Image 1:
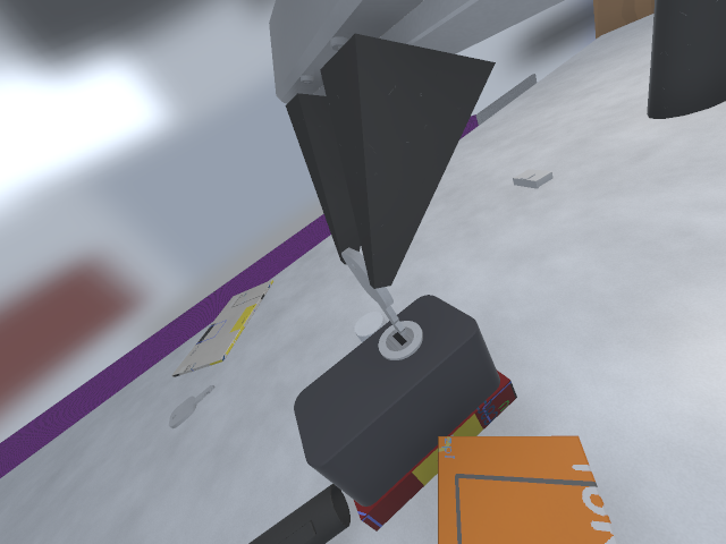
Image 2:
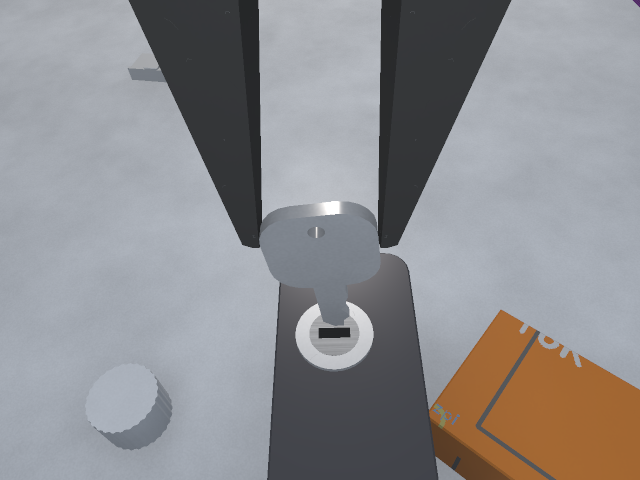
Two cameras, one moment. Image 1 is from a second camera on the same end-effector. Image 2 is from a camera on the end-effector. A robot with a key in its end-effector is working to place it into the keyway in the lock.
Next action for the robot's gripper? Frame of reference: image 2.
Swing the key's back end 5° right, pivoting on its leading end. Shift the key 1.7 mm left and 2.6 mm towards the camera. Then guide it straight in.

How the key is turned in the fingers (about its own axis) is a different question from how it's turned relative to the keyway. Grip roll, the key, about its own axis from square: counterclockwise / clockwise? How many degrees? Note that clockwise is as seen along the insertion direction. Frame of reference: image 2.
0°
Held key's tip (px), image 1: [404, 334]
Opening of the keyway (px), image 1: [399, 338]
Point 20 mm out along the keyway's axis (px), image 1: [381, 310]
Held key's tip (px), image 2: [339, 321]
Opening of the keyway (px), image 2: [334, 332]
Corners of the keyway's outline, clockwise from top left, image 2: [318, 328], [349, 327], [350, 337], [318, 338]
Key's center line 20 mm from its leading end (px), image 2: [330, 283]
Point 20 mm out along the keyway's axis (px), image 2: [331, 295]
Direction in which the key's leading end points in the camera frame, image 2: [0.15, 0.62, 0.77]
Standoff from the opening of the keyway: 1.9 mm
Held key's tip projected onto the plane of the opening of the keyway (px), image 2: [339, 324]
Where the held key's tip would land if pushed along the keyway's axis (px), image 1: [405, 336]

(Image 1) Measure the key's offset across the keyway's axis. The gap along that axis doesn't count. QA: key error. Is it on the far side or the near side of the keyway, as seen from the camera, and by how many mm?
Near side, 1.1 mm

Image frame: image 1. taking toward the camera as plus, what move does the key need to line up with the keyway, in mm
-1.1 mm
